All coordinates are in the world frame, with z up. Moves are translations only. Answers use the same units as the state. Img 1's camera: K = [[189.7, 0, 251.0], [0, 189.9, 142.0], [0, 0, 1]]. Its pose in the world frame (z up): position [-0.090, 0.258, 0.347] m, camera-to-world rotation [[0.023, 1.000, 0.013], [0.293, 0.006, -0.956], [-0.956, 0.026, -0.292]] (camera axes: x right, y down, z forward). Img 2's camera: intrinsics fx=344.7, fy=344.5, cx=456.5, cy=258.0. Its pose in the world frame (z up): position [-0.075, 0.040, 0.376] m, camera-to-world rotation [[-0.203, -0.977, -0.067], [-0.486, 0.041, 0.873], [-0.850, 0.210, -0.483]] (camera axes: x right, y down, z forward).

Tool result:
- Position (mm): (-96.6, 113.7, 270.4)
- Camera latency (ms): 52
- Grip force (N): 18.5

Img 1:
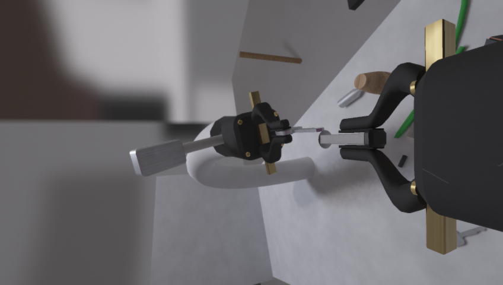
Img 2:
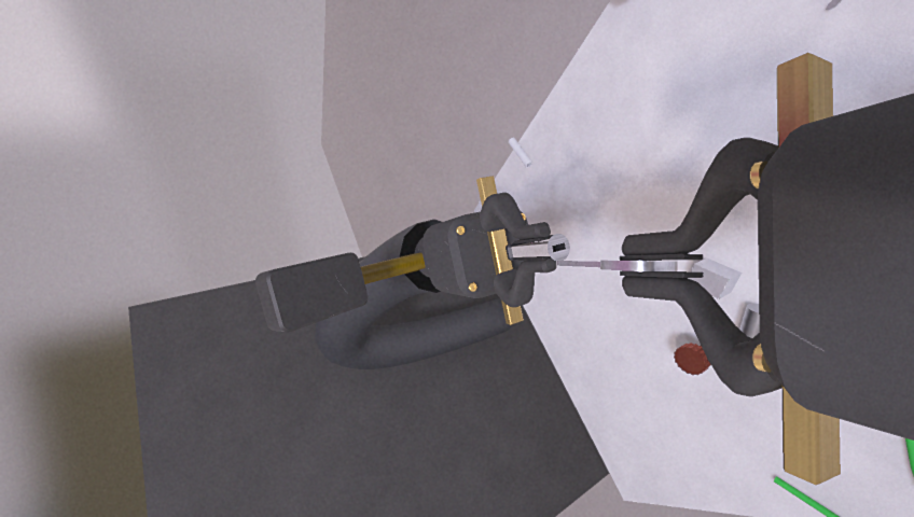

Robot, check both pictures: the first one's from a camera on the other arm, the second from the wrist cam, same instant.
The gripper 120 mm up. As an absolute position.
(-96.6, 113.7, 390.4)
